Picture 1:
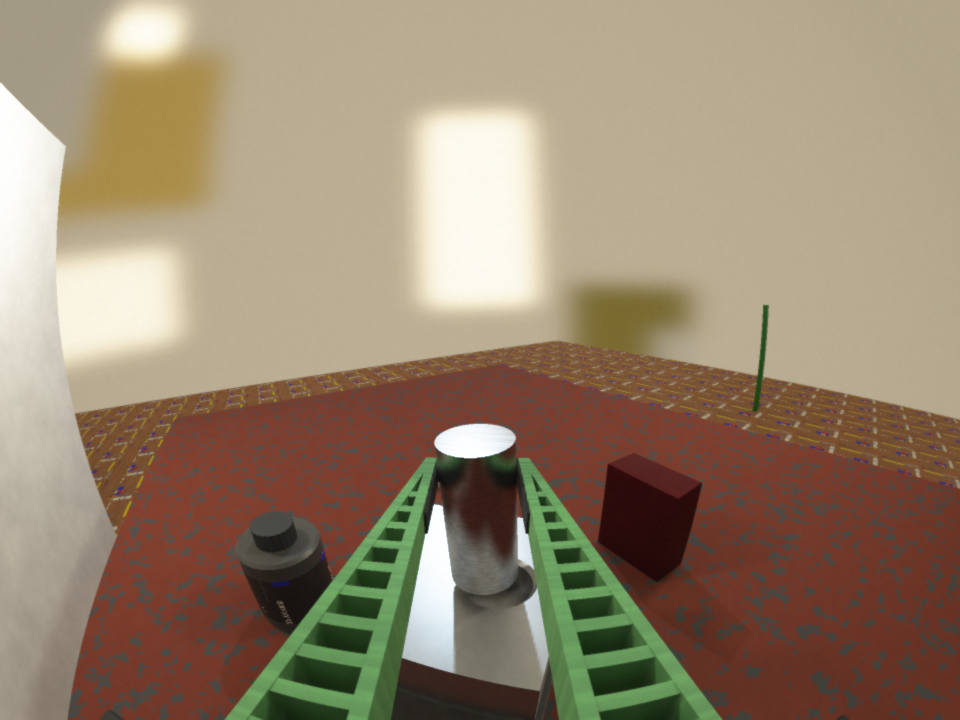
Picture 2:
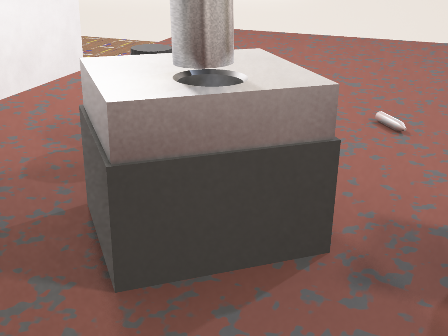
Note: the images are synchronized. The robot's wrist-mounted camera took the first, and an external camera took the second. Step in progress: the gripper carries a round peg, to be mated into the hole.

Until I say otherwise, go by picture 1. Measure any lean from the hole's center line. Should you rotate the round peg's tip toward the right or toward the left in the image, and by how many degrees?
Toward the left, 2°
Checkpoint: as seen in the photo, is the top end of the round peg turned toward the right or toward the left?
left
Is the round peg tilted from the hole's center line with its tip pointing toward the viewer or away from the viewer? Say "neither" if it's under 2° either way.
neither
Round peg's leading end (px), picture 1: [484, 571]
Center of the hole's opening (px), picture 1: [498, 580]
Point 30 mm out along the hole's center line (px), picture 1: [497, 525]
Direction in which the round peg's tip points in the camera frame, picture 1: [0.06, 0.97, 0.22]
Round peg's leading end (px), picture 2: [203, 62]
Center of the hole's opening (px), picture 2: [210, 77]
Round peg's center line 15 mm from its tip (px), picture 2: [202, 28]
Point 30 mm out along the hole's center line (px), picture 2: [210, 7]
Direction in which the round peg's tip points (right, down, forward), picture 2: [0.02, 0.93, 0.37]
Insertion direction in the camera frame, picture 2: [-0.01, 0.92, 0.38]
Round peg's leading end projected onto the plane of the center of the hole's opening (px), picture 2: [203, 74]
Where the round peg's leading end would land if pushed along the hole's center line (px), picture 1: [485, 580]
